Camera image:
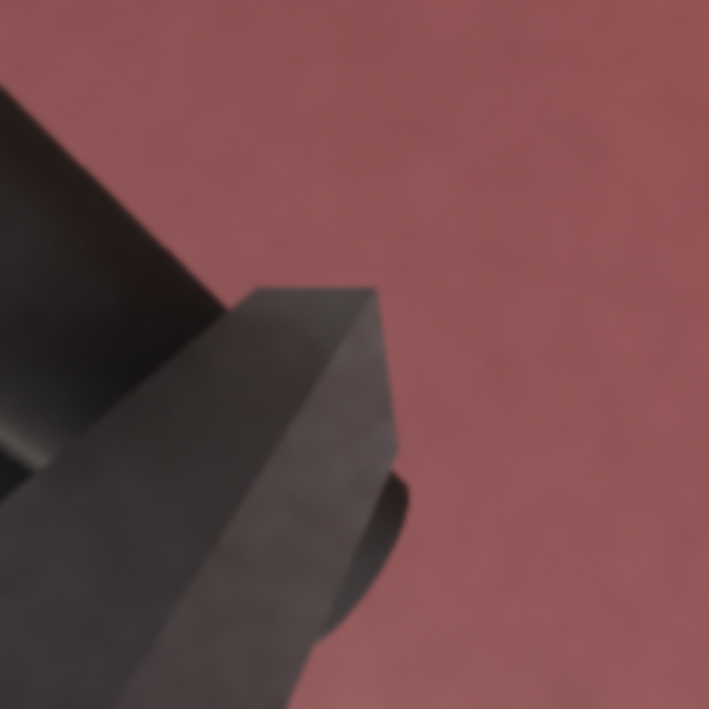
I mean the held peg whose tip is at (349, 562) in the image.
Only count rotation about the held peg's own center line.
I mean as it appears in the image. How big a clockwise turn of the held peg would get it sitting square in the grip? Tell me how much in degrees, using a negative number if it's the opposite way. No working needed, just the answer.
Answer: -18
